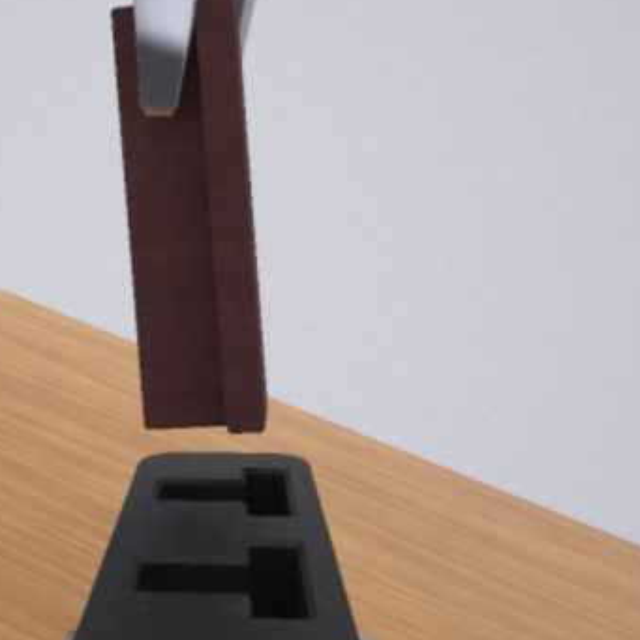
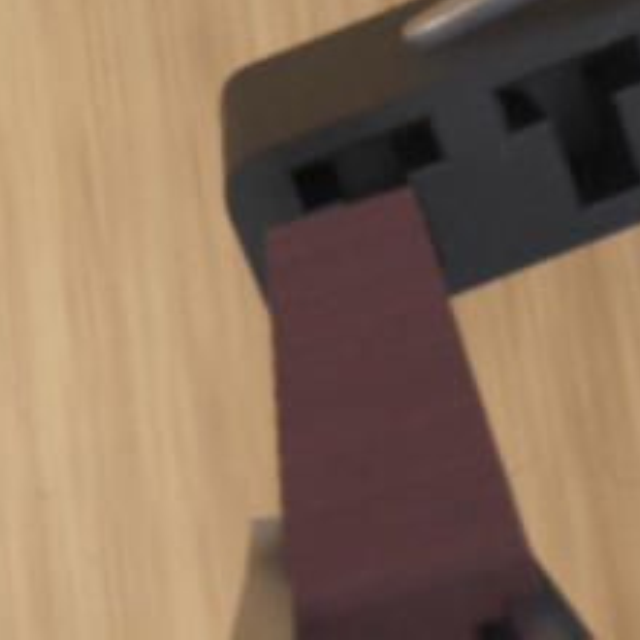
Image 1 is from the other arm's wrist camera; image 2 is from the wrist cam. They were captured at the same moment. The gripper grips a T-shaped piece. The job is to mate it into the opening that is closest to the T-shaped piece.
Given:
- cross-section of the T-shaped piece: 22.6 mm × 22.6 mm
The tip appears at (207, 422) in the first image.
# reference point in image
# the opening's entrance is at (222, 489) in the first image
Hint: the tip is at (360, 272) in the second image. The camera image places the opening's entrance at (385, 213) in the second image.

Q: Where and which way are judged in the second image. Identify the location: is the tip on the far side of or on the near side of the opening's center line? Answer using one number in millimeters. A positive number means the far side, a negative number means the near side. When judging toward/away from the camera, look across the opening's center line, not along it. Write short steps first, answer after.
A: The second image: tip at (360, 272), opening at (385, 213)
The first image: tip at (207, 422), opening at (222, 489)
Let g be the gap along the axis, d the offset away from the second image's camera, and s the offset to the right in the second image
s ≈ -6.5 mm
In the second image it looks 6.7 mm out along the axis: 0.37 g + 0.93 d + 0.04 s = 6.7
In the first image it looks 12.3 mm out along the axis: 0.94 g + 0.02 d - 0.33 s = 12.3
Solving: g = 10.7 mm, d = 3.2 mm
=> 3.2
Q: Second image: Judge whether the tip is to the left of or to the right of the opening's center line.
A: Left
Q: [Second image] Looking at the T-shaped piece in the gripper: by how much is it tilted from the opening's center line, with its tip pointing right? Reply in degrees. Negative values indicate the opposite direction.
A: 3
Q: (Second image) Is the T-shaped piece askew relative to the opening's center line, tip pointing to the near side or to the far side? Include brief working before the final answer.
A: If it were straight, the T-shaped piece would be seen about 24° from end-on
It's seen about 28° from end-on
Its back end leans 28 - 24 = 4° to the far side, so its tip points to the near side
=> Near side
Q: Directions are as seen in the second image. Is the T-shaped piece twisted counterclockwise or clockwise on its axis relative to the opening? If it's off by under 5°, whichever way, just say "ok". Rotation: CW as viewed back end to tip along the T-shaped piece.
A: ok
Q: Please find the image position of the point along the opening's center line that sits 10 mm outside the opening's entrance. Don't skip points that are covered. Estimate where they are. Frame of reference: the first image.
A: (222, 436)
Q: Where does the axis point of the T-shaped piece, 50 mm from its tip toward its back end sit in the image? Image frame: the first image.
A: (186, 159)
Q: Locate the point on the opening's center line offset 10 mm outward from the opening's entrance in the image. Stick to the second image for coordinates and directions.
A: (394, 237)
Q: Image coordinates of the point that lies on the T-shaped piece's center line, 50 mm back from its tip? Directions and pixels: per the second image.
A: (403, 485)
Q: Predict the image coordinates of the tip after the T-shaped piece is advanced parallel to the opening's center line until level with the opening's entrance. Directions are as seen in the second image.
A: (352, 245)
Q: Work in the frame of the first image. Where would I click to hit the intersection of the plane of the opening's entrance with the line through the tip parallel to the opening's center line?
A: (207, 477)
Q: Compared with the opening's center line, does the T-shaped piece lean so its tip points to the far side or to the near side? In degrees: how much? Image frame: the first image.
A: Near side, 3°
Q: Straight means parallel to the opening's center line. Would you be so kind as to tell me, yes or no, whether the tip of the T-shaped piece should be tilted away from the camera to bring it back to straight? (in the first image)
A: Yes
